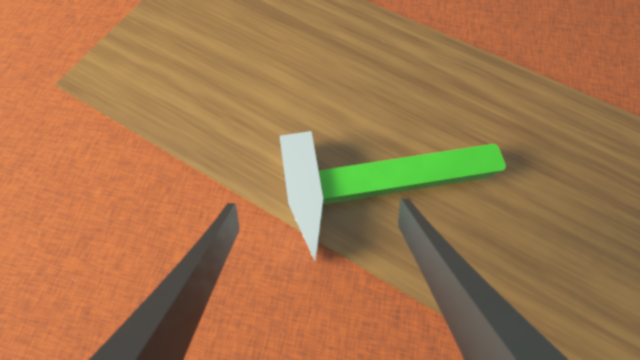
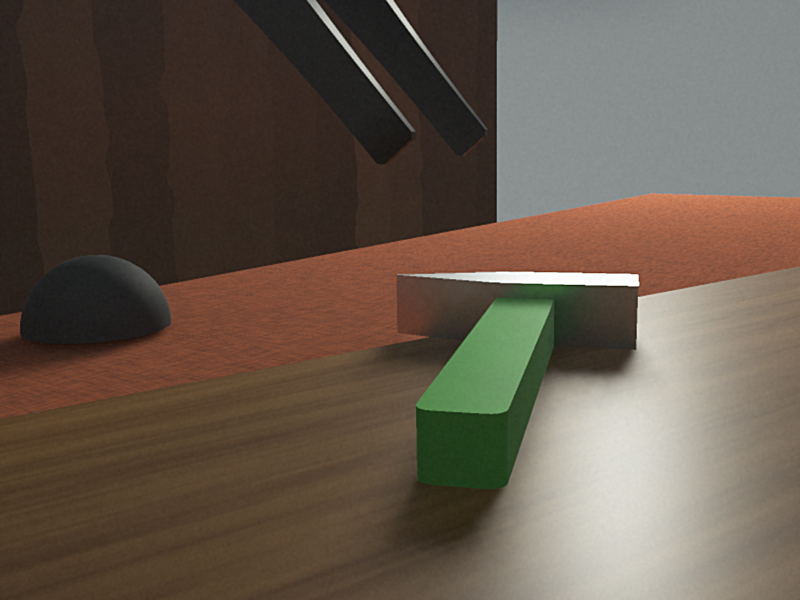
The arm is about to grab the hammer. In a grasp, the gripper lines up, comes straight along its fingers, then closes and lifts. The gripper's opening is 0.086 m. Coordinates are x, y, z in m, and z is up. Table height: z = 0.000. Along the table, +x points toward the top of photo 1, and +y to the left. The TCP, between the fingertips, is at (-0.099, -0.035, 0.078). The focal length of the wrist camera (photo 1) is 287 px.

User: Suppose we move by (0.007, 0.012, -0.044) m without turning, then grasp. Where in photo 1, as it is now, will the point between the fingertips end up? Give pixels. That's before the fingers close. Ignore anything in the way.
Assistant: (302, 217)

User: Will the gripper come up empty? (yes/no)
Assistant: yes

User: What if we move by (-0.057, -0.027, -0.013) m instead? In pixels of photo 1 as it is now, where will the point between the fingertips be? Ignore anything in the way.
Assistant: (371, 328)

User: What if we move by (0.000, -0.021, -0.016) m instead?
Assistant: (354, 219)

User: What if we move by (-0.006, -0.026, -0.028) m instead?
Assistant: (360, 233)

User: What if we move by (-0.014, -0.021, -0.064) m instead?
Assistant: (348, 250)

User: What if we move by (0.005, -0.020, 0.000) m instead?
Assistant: (356, 204)

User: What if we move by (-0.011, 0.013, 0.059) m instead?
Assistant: (278, 210)

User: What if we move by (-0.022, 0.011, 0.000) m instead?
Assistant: (297, 255)

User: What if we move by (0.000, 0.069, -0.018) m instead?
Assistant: (202, 220)
